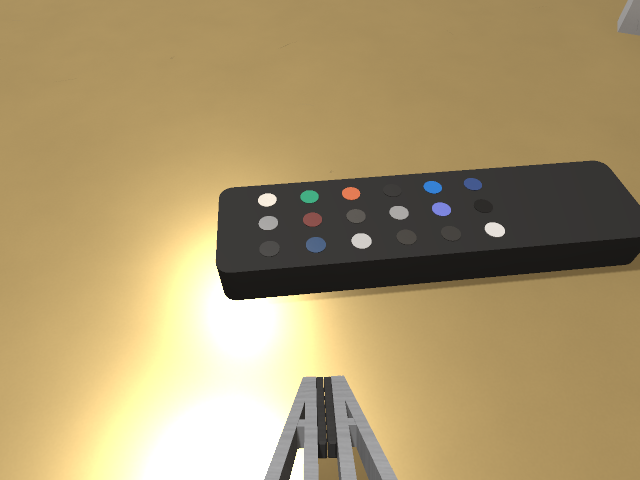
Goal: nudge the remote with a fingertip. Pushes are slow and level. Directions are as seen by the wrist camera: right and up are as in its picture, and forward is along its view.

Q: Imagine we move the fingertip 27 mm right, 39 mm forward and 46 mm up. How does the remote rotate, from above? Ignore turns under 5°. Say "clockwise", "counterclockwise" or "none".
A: clockwise
